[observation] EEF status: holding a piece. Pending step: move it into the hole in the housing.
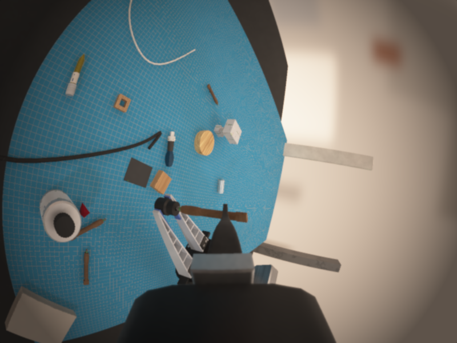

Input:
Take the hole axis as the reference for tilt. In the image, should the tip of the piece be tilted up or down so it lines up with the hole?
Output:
up
